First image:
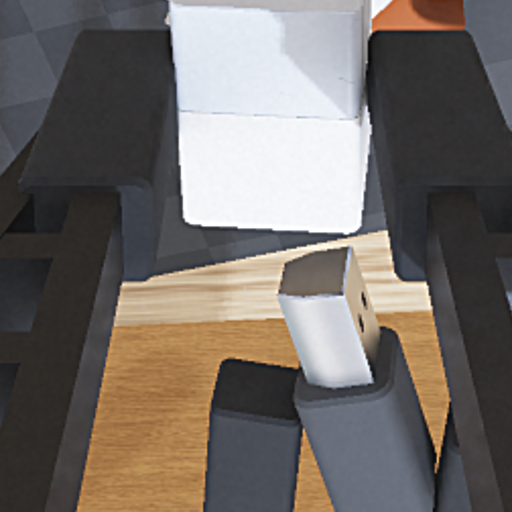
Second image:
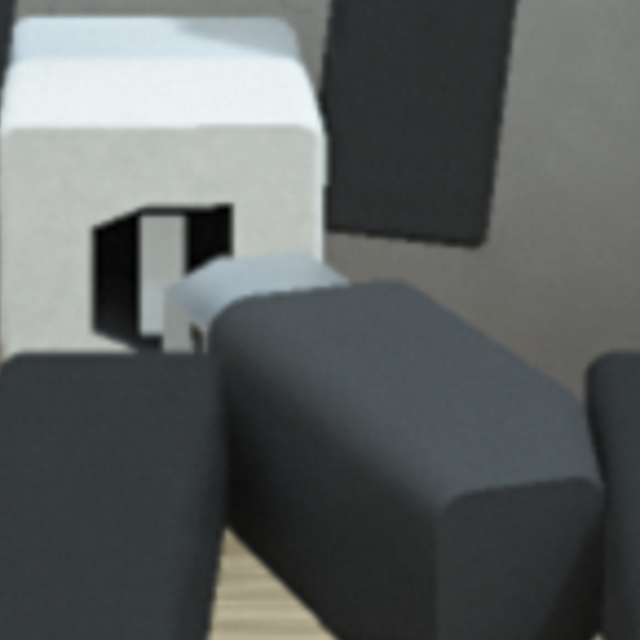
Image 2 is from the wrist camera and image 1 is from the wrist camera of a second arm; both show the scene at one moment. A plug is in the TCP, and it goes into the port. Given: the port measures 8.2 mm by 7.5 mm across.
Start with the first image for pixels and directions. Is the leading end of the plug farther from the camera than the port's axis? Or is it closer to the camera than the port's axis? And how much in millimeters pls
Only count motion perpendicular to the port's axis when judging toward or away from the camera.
1.1 mm closer
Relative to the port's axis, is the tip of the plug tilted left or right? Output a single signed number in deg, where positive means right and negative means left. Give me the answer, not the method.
-15
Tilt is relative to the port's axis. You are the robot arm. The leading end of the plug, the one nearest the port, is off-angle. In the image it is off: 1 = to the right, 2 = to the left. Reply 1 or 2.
2
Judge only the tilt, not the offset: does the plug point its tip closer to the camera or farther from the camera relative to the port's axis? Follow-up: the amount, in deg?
4 degrees farther
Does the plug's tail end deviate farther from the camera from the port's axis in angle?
no
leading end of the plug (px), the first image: (313, 273)
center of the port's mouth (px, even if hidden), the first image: (280, 175)
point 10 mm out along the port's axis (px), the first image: (283, 254)
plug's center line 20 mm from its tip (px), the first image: (364, 419)
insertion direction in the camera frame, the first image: [-0.02, -0.88, -0.48]
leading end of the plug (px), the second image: (233, 335)
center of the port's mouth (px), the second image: (162, 280)
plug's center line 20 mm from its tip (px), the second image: (379, 455)
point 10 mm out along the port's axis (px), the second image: (166, 339)
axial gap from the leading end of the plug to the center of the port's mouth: 11.6 mm
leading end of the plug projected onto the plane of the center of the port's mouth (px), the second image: (223, 266)
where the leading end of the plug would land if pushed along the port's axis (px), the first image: (312, 181)
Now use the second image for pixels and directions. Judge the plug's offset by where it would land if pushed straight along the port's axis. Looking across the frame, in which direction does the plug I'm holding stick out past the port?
To the right.
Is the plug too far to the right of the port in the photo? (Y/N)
Y
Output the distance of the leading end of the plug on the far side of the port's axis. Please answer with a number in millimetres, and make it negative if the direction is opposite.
-0.3
